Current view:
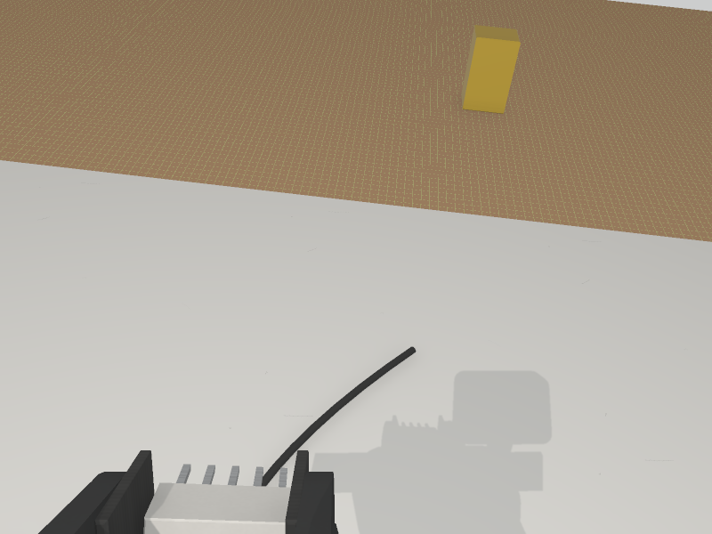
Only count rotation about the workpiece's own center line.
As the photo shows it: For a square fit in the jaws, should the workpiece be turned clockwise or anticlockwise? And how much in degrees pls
anticlockwise, 4°

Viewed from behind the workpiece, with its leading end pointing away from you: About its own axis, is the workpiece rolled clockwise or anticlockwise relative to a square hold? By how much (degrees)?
clockwise, 4°

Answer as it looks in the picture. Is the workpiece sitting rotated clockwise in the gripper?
yes

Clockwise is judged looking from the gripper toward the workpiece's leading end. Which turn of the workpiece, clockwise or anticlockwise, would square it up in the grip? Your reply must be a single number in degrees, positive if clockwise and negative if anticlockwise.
-4
